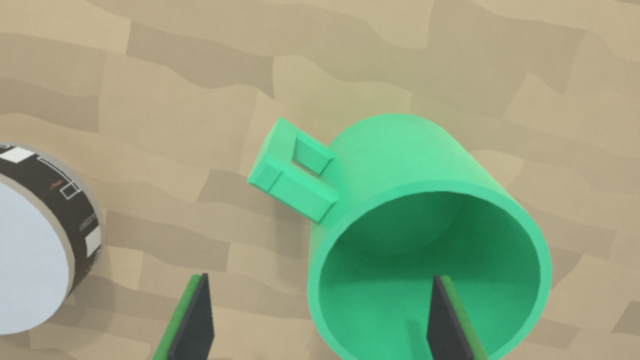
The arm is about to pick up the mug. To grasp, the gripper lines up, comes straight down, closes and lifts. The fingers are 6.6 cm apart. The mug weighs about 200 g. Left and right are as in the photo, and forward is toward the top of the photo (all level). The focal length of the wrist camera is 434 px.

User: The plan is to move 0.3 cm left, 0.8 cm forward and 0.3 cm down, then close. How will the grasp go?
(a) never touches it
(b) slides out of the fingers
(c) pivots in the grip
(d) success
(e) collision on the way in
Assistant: a

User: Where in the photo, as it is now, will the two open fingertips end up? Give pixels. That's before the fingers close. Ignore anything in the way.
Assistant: (201, 277) and (420, 279)
